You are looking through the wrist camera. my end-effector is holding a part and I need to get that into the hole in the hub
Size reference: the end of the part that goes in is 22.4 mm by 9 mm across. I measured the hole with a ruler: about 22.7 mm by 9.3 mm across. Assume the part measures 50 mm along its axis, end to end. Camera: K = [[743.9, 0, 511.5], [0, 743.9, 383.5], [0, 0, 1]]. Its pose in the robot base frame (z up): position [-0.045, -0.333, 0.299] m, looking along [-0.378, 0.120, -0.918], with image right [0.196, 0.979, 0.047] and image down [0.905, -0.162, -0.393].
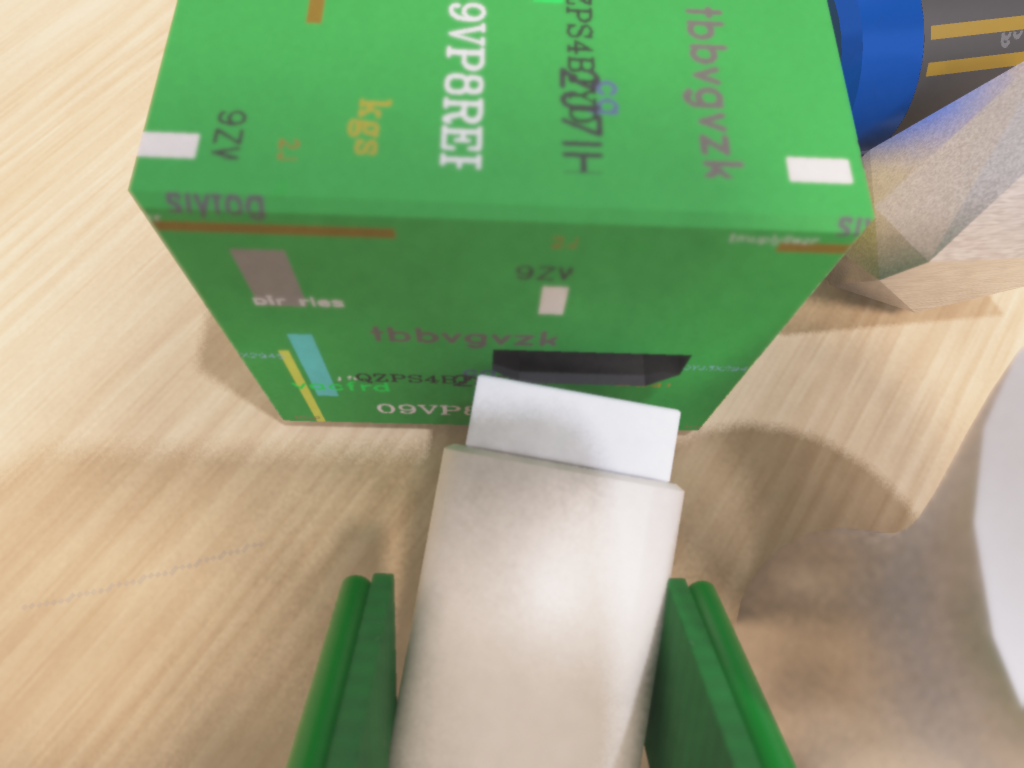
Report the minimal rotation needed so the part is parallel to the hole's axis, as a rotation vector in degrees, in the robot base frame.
[-4, -19, 9]
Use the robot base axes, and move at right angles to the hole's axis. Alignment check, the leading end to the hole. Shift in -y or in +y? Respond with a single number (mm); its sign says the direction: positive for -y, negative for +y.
-1.7
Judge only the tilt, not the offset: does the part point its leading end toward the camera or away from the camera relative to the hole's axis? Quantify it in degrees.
toward, 18°
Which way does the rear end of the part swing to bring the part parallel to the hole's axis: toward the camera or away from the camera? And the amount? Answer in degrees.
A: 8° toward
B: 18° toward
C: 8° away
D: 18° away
B
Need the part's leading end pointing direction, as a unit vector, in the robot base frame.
[-0.88, 0.34, 0.32]
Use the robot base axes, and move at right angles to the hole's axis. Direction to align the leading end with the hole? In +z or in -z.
-z
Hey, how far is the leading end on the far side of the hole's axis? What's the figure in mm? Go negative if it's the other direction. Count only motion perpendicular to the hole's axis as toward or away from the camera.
-1.6
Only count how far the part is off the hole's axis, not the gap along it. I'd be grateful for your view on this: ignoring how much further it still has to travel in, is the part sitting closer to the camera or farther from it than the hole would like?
closer
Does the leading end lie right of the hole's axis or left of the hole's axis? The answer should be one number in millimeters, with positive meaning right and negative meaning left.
-1.5
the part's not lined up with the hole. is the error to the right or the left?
to the left
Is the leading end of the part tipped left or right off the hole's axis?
right
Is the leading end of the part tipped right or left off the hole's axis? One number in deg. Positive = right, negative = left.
+11
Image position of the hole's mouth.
x=587, y=369
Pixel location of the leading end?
x=575, y=394
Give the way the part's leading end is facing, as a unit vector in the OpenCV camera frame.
[0.18, -0.98, 0.08]
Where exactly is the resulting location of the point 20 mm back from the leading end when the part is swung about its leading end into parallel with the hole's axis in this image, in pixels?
x=580, y=571
